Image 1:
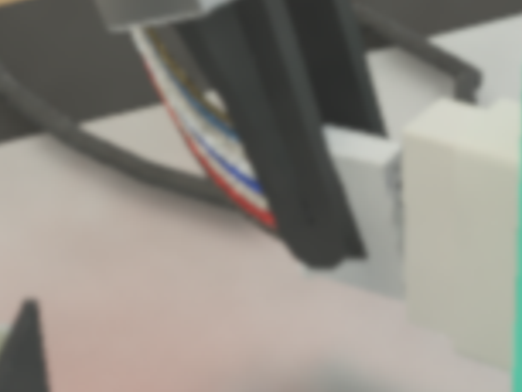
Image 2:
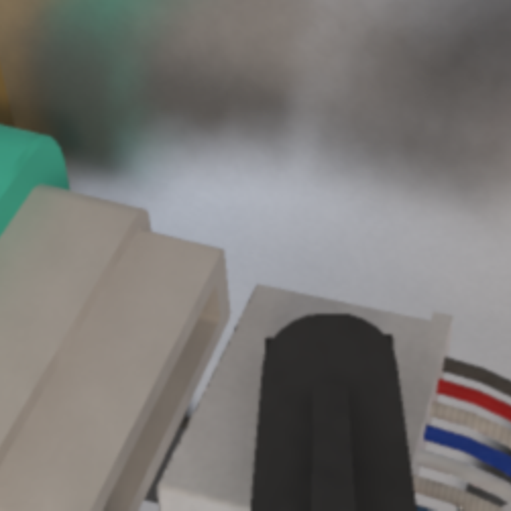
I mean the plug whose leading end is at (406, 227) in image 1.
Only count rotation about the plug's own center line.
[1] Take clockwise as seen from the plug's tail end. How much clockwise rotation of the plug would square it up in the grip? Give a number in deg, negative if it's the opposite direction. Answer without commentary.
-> -9

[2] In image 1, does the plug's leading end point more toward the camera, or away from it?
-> toward
